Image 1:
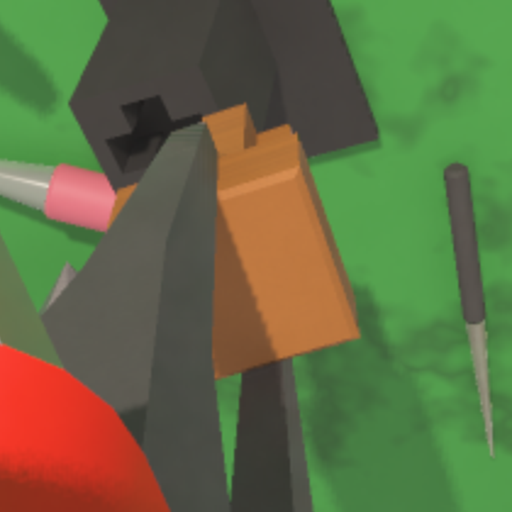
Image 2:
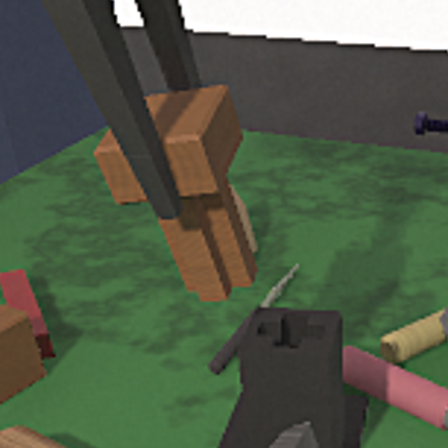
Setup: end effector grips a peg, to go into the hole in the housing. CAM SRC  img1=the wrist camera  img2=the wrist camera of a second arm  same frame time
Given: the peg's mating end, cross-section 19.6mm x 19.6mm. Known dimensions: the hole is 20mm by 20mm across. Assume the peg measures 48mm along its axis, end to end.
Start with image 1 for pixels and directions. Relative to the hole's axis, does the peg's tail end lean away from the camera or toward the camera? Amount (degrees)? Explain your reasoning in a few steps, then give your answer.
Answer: Tip at (243, 160)
30 mm back along its center line: (239, 232)
If it were straight, that would be at (219, 266)
The difference has a component of 34.9 px toward the camera
At about 5.19 px/mm, that's 34.9 / 5.19 = 6.7 mm
Its tail end leans asin(6.7 / 30) = 13° that way, so its tip points away from the camera
Answer: Toward, 13°
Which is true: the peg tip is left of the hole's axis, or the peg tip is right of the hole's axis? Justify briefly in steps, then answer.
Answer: Tip at (243, 160), hole at (161, 144)
Gap along the axis ≈ 15.1 mm
Pushed straight in, it lands at (253, 116)
Its miss has a component of 81.0 px right
Scale that way ≈ 5.36 px/mm
Offset = 81.0 / 5.36 = 15.1 mm
Answer: Right
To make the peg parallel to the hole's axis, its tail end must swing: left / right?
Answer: Left
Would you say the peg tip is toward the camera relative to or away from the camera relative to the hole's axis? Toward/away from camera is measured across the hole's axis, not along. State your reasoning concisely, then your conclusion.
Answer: Image 1: tip at (243, 160), hole at (161, 144)
Image 2: tip at (223, 280), hole at (291, 330)
Let g be the gap along the axis, d the offset away from image 1's camera, and s the offset to the right in image 1
s ≈ 15.1 mm
In image 1 it looks -1.9 mm out along the axis: 0.56 g + 0.83 d - 0.05 s = -1.9
In image 2 it looks 15.0 mm out along the axis: 0.87 g + 0.32 d + 0.37 s = 15.0
Solving: g = 15.1 mm, d = -11.5 mm
Answer: Toward
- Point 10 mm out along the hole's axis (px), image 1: (151, 173)
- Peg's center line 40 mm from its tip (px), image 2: (172, 146)
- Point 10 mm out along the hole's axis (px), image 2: (289, 299)
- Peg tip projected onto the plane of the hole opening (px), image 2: (228, 327)
